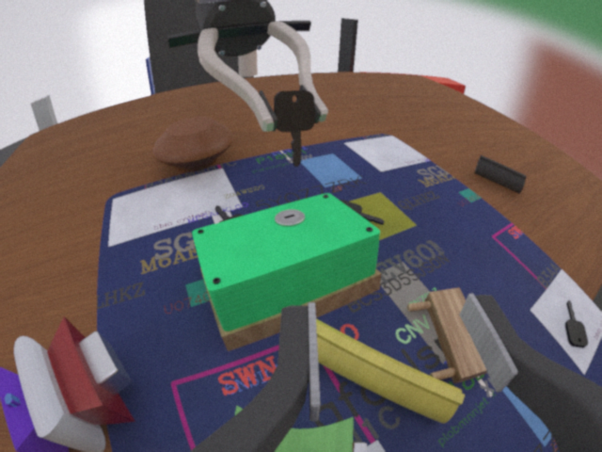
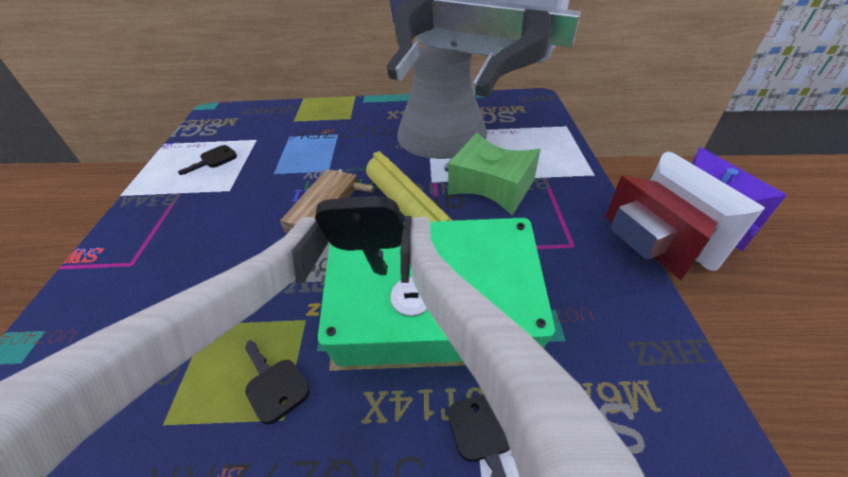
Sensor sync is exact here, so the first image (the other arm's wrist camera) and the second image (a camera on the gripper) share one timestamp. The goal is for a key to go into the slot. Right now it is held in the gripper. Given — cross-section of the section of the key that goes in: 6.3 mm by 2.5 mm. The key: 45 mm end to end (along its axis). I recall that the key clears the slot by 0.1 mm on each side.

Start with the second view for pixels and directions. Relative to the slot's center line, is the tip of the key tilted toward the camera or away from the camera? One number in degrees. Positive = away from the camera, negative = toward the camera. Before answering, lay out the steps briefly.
If it were straight, the key would be seen about 30° from end-on
It's seen about 28° from end-on
Its rear end leans 30 - 28 = 2° toward the camera, so its tip points away from the camera
Final answer: +2

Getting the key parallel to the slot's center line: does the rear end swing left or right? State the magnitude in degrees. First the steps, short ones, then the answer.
Tip at x=383, y=272
30 mm back along its center line: x=364, y=231
If it were straight, that would be at x=372, y=225
The difference has a component of 8.6 px left
At about 3.28 px/mm, that's 8.6 / 3.28 = 2.6 mm
Its rear end leans asin(2.6 / 30) = 5° that way, so its tip points right
Final answer: Right, 5 degrees

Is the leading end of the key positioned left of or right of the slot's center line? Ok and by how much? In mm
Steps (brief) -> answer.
Tip at x=383, y=272, slot at x=411, y=295
Gap along the axis ≈ 29.6 mm
Pushed straight in, it lands at x=391, y=305
Its miss has a component of 21.3 px left
Scale that way ≈ 2.29 px/mm
Offset = 21.3 / 2.29 = 9.3 mm
Final answer: Left, 9.3 mm

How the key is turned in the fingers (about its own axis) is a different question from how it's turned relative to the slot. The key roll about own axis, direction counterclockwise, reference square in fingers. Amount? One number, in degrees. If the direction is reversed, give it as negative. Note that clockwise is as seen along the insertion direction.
0

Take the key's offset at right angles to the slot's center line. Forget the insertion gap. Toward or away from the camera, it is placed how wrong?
Too much toward the camera

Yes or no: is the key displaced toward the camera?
Yes
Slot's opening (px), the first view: x=289, y=216
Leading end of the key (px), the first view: x=296, y=166
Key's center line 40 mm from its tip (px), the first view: x=294, y=99
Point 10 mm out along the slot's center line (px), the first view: x=288, y=202
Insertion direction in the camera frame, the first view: [0.06, 0.85, 0.52]
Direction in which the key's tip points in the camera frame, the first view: [0.02, 0.90, 0.44]
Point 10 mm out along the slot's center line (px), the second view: x=409, y=285
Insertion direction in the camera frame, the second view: [0.03, 0.56, 0.83]
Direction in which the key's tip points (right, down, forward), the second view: [0.10, 0.50, 0.86]
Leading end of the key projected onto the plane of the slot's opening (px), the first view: x=299, y=209

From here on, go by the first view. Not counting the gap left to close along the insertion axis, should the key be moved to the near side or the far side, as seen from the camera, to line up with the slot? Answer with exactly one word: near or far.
near
